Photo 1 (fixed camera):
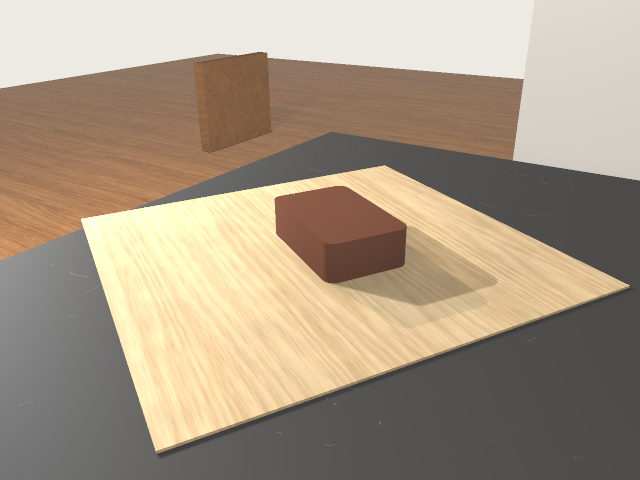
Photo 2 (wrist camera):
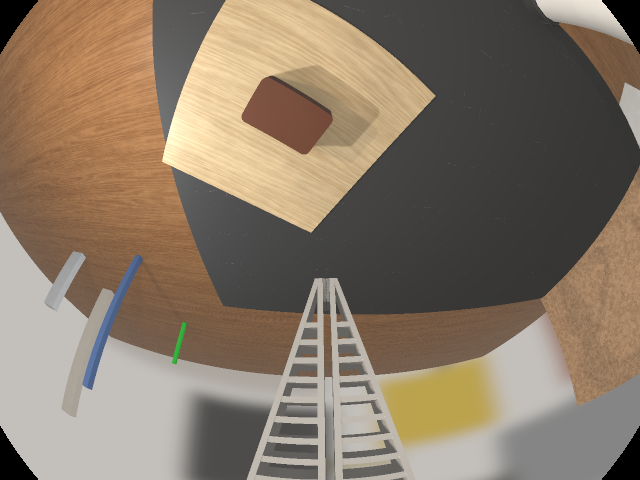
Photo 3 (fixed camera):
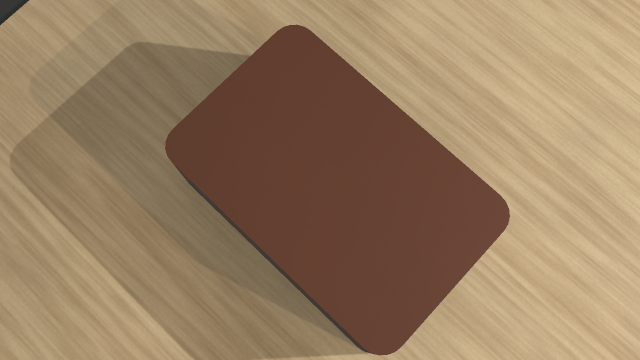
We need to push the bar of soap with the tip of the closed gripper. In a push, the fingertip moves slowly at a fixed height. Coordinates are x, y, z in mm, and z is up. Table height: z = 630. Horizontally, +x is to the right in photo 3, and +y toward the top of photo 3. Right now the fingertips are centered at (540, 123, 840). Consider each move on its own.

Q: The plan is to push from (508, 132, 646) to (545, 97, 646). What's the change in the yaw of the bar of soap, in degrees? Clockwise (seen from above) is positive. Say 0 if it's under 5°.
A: 0

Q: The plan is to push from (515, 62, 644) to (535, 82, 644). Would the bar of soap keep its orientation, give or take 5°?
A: No.

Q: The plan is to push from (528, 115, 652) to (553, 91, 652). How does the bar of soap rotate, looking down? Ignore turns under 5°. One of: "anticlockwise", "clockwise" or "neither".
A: neither
